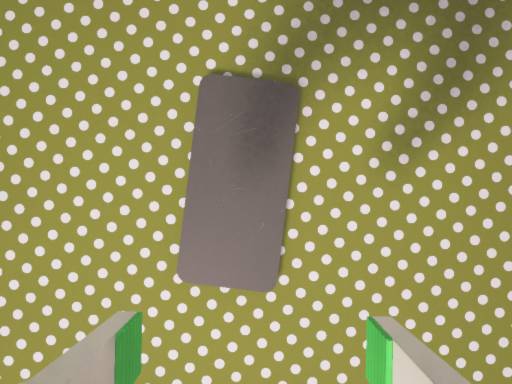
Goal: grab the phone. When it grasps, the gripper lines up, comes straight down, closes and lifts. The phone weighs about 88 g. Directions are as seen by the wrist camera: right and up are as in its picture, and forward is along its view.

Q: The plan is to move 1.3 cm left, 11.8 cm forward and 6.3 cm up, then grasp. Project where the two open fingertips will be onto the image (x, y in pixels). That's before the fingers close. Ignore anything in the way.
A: (182, 182) and (292, 184)

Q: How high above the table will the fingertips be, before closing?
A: 0.5 cm

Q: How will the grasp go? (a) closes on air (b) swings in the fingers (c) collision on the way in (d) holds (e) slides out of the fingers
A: d

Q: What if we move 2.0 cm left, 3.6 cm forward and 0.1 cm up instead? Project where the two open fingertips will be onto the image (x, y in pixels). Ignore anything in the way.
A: (128, 303) and (298, 307)

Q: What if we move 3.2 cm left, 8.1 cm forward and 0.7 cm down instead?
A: (139, 290) and (269, 293)
